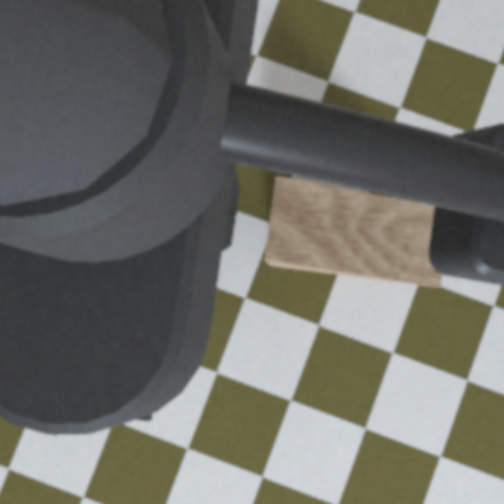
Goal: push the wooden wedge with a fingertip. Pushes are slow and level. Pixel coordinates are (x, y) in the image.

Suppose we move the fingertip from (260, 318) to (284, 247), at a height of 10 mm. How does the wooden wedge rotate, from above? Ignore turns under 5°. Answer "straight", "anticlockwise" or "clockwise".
clockwise
